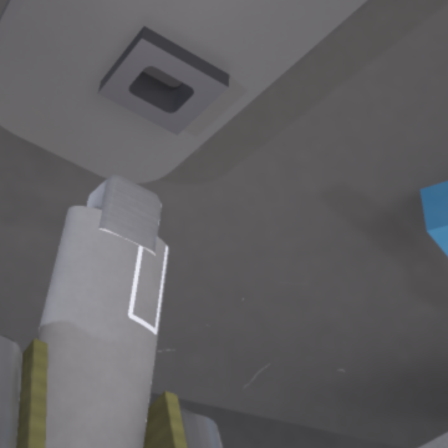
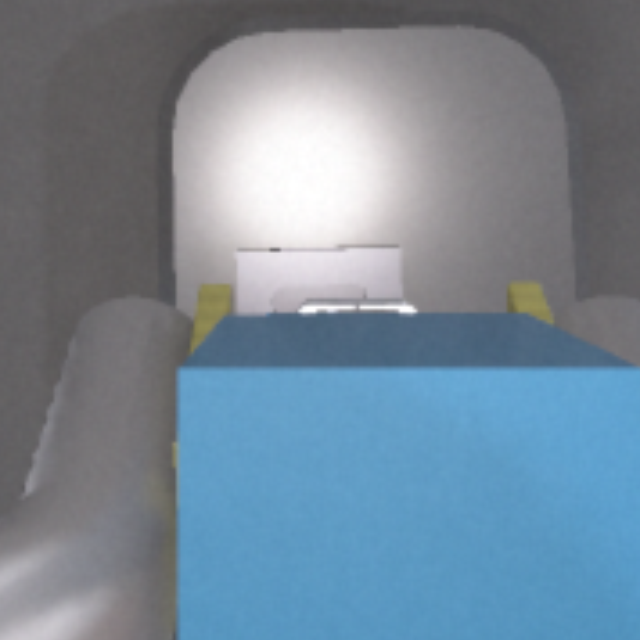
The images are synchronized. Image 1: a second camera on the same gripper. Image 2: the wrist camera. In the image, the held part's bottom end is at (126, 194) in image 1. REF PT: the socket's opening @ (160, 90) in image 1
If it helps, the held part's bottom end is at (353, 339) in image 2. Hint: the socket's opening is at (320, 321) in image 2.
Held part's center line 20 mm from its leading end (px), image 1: (103, 319)
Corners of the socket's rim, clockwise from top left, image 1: (148, 63), (197, 90), (172, 115), (125, 90)
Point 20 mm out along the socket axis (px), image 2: (323, 348)
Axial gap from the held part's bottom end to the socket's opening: 22.5 mm
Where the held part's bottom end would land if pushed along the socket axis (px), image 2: (344, 311)
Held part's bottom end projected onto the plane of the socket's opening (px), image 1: (145, 87)

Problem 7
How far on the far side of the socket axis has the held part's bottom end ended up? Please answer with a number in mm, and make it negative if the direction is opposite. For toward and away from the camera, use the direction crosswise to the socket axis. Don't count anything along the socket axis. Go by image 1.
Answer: -0.2

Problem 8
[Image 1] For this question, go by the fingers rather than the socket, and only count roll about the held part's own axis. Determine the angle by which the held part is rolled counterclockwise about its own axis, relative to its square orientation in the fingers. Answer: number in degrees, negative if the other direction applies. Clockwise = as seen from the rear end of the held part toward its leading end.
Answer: 0

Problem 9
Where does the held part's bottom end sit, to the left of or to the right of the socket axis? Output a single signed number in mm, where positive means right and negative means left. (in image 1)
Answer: -2.6

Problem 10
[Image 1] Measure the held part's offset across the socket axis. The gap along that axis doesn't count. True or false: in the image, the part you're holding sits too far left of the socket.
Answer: True

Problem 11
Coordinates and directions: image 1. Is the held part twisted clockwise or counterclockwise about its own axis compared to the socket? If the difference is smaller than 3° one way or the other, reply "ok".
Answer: ok

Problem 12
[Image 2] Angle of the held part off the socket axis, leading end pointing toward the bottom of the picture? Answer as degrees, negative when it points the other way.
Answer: 1
